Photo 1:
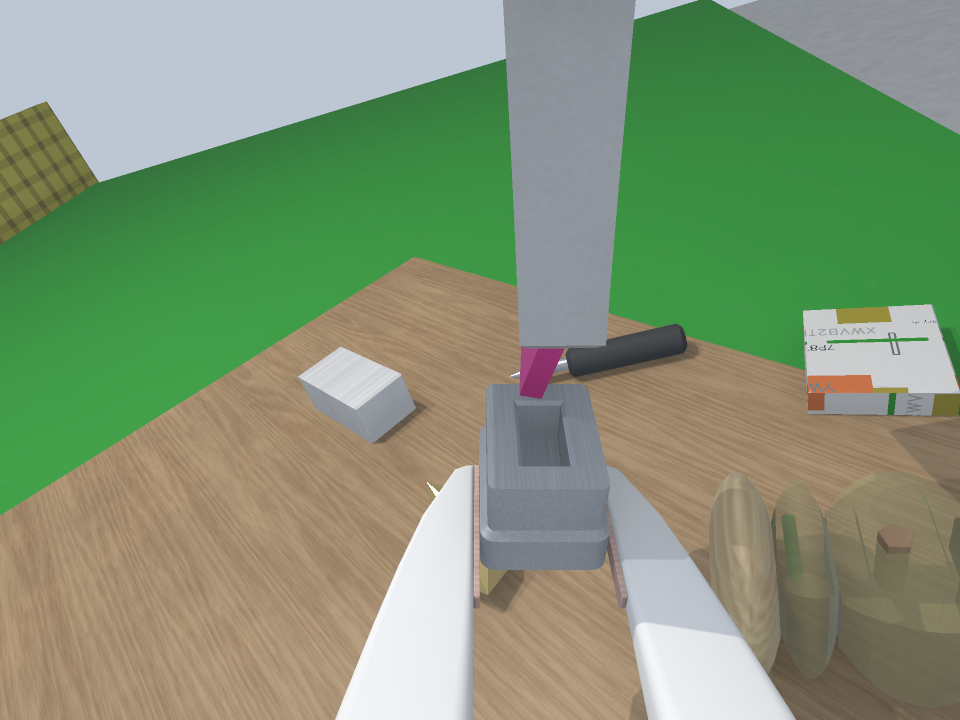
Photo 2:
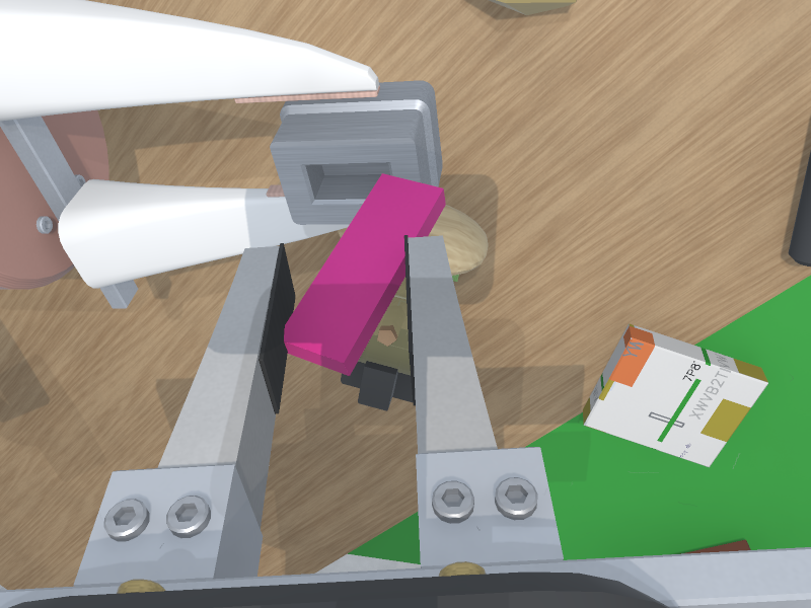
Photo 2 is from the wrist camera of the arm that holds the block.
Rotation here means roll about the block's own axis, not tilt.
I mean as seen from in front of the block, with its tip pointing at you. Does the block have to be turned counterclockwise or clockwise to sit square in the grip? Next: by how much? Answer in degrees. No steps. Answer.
counterclockwise, 6°
